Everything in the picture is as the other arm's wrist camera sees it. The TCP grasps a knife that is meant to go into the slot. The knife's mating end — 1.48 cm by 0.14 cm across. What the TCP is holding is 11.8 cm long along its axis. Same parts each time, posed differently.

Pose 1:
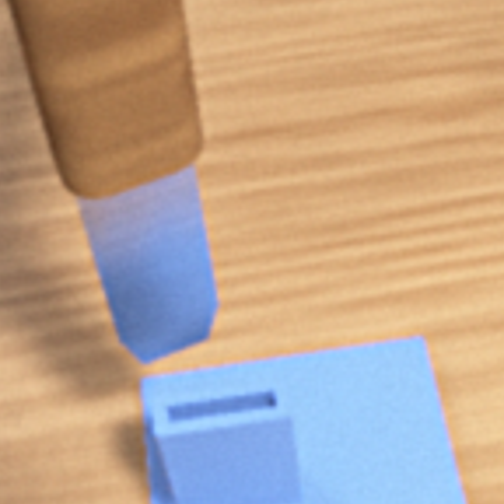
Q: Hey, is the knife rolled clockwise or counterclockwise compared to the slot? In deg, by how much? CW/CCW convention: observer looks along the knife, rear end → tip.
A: Counterclockwise, 15°
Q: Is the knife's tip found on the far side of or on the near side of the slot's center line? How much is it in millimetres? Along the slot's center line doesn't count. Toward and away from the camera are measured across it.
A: Far side, 4 mm
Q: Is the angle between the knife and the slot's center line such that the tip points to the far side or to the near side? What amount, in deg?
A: Far side, 4°
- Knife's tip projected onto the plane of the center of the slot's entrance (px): (185, 393)
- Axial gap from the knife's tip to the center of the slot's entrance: 11 mm

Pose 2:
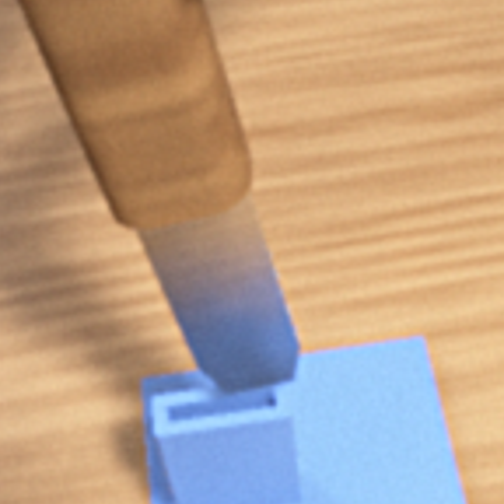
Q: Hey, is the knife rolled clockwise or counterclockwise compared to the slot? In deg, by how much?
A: Clockwise, 2°
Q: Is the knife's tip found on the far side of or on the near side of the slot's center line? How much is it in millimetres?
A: Near side, 2 mm
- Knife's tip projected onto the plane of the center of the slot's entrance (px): (264, 408)
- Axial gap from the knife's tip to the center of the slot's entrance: 6 mm

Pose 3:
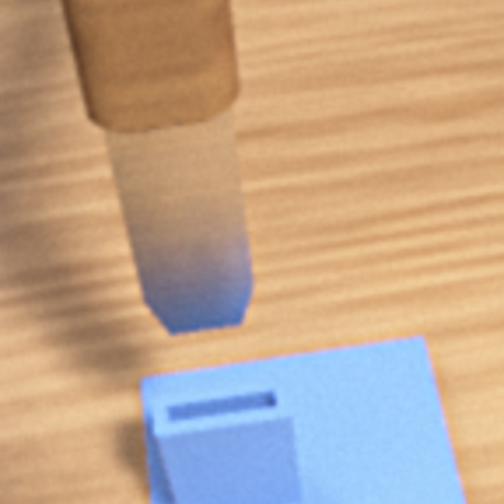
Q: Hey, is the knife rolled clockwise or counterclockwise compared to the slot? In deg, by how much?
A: 0°
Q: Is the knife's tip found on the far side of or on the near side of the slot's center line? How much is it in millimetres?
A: 0 mm
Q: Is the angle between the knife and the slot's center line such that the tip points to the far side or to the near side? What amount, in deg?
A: 0°
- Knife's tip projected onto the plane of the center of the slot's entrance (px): (221, 406)
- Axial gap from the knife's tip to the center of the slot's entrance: 19 mm

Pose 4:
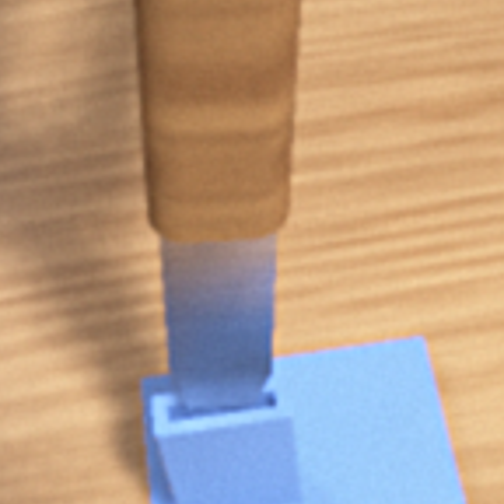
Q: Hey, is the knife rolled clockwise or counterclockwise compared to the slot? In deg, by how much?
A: Clockwise, 2°
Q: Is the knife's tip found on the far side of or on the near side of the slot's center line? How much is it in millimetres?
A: 0 mm
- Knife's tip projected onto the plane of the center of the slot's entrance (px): (222, 407)
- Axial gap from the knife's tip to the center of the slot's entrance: 1 mm

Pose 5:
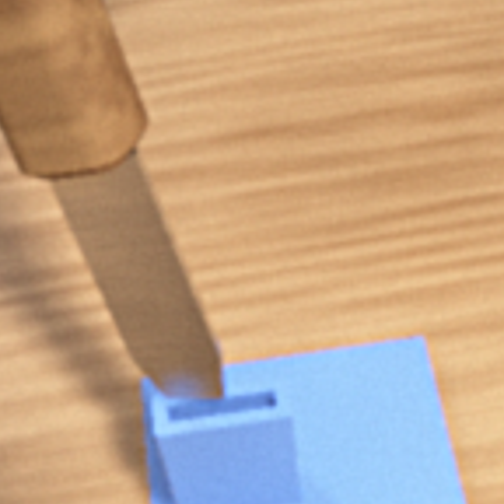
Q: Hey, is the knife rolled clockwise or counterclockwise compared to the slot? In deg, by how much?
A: Clockwise, 23°
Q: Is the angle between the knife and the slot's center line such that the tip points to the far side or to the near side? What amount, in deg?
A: Near side, 19°
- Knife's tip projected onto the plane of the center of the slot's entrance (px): (198, 407)
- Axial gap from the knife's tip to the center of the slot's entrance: 3 mm

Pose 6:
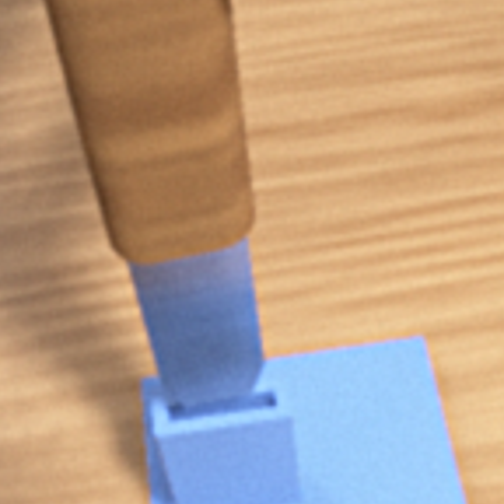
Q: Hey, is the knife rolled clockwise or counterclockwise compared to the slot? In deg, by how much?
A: Counterclockwise, 4°
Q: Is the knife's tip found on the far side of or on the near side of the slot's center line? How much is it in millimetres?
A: Near side, 2 mm
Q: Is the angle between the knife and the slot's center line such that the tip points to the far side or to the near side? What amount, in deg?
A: Far side, 5°
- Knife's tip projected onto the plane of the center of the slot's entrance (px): (222, 418)
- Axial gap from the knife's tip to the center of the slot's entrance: 5 mm

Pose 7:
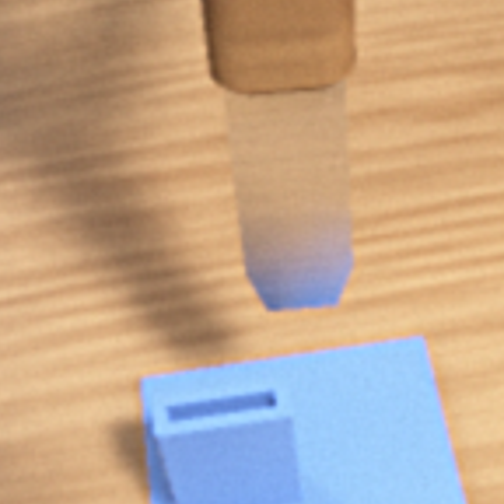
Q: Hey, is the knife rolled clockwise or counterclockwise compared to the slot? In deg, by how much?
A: Clockwise, 4°
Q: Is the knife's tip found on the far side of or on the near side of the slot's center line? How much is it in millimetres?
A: Far side, 4 mm
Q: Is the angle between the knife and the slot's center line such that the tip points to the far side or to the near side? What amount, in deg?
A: Near side, 4°
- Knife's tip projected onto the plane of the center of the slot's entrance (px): (308, 369)
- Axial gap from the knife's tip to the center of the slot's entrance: 15 mm

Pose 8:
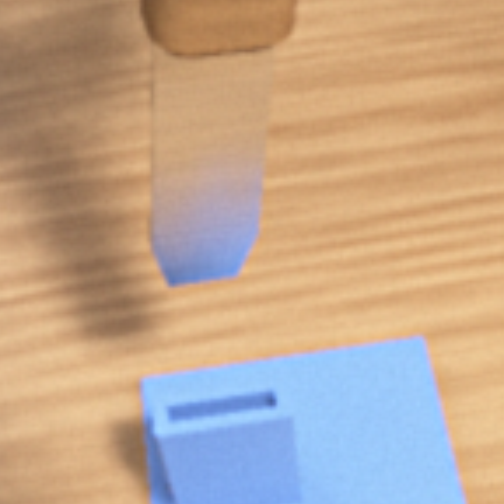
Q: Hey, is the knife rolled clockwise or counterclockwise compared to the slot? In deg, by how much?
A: Counterclockwise, 9°
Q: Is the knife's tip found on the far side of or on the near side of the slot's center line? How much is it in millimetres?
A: Far side, 7 mm
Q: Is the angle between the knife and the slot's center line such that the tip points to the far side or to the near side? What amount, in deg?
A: Near side, 3°
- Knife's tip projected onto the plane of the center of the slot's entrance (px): (218, 367)
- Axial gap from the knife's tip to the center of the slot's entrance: 21 mm
